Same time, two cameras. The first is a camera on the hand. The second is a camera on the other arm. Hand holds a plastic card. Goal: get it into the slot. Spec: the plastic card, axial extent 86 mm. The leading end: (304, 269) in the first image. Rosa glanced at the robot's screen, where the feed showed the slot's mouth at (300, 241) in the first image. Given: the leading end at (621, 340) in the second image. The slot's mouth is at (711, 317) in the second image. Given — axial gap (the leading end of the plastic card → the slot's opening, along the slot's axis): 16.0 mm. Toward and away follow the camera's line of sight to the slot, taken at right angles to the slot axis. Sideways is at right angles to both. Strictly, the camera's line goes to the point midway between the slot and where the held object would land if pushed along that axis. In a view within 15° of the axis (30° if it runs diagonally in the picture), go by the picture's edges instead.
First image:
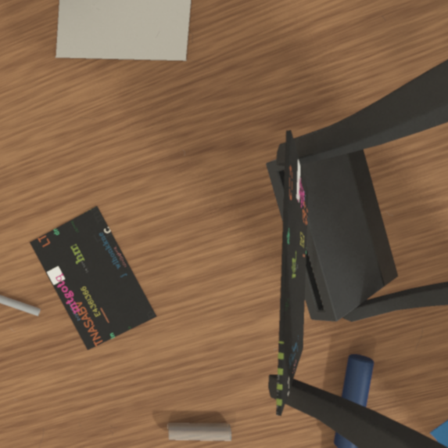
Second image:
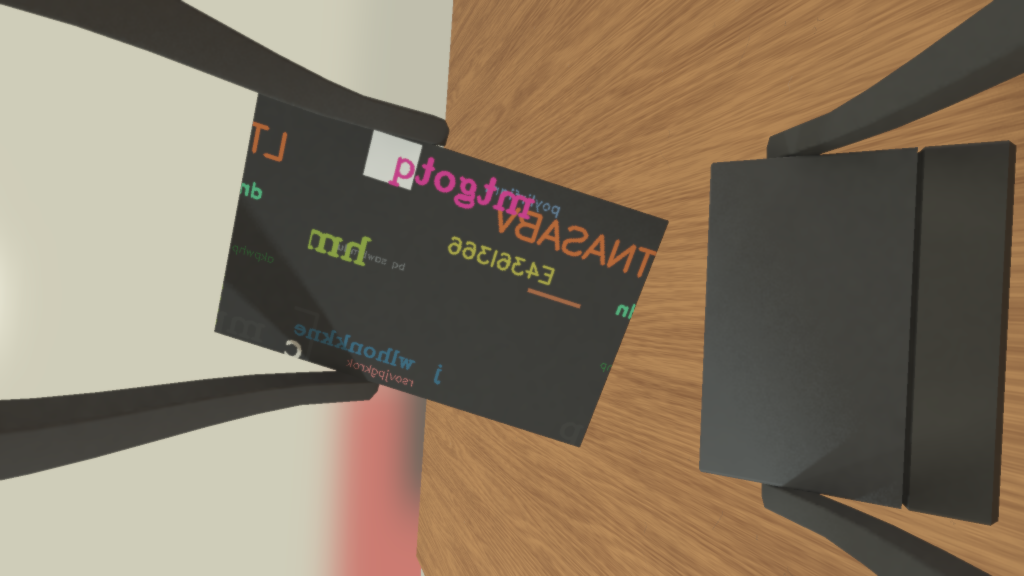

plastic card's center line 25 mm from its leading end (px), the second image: (510, 304)

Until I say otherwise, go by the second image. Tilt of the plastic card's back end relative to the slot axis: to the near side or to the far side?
near side

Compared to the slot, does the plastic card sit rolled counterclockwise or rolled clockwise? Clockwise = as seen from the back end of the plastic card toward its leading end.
clockwise
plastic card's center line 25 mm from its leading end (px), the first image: (300, 269)

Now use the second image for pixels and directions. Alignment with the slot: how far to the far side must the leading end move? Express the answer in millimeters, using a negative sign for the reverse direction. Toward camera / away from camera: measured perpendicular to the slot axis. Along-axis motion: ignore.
+9

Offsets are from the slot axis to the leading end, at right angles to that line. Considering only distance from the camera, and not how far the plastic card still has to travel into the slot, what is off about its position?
It is too close to the camera
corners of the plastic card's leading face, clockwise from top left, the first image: (305, 195), (308, 195), (303, 345), (300, 344)

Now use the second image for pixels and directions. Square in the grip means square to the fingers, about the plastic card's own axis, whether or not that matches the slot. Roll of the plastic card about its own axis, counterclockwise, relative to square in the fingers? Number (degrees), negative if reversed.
0
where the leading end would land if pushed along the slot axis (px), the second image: (697, 346)

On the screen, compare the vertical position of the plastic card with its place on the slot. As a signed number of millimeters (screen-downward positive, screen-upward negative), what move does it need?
-6 mm
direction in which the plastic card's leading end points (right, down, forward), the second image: [0.95, 0.31, 0.02]

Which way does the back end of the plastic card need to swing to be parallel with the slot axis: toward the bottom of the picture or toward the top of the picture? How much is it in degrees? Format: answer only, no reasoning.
14° down

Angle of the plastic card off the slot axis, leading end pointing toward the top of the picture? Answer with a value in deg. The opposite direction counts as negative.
-14
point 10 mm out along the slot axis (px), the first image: (284, 250)
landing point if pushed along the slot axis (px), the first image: (329, 254)
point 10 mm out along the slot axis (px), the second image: (664, 314)

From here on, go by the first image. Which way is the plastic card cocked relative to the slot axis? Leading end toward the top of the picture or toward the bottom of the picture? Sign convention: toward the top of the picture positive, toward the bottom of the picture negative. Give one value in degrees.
-2

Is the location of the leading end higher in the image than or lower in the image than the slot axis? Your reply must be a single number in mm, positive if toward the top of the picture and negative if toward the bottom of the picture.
-9

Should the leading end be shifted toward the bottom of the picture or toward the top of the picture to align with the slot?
up
